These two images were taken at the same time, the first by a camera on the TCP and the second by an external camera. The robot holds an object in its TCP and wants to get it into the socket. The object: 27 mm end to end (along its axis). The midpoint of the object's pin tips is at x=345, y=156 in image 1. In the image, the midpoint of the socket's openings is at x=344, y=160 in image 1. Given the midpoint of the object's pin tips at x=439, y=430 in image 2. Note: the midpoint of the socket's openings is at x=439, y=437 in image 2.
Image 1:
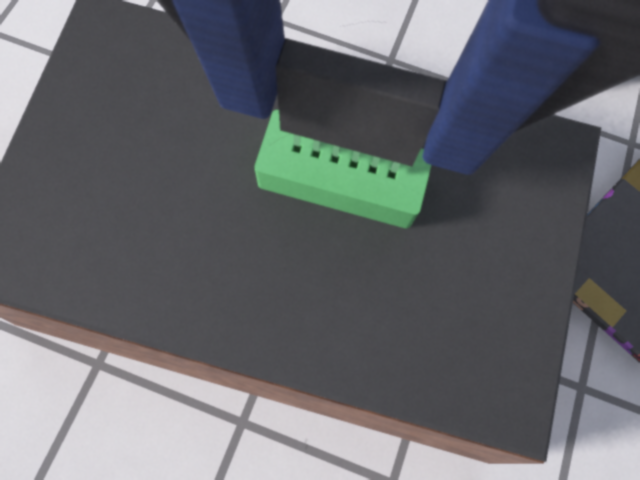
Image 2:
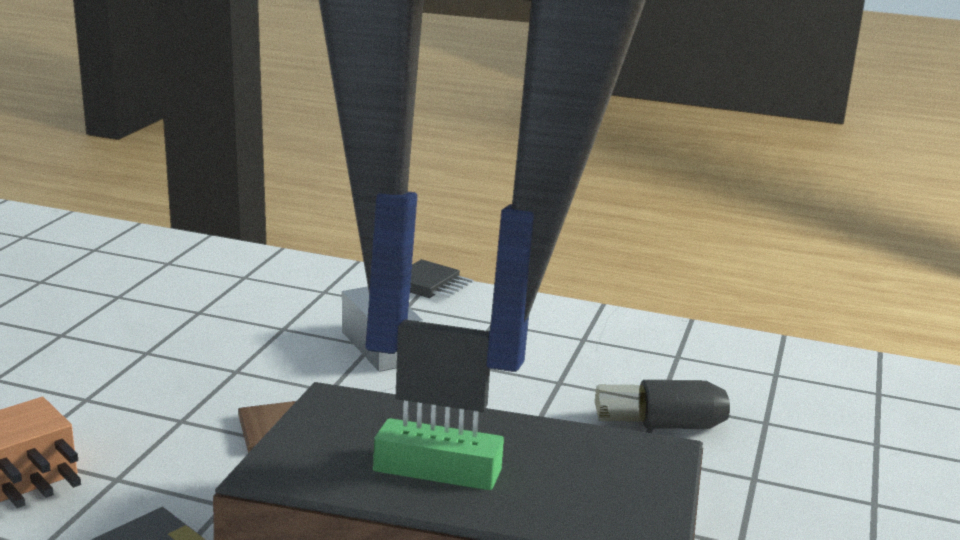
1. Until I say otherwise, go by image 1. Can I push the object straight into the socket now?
Yes. It's lined up and straight, so push it straight in.
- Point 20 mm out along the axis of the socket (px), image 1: x=354, y=106
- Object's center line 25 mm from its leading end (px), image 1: x=360, y=80
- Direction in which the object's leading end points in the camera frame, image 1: [-0.04, 0.27, 0.96]
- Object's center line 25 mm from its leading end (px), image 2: x=445, y=335
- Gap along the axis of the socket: 1.9 mm
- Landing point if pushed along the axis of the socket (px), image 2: x=439, y=437
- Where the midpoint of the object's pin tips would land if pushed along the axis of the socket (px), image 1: x=344, y=160
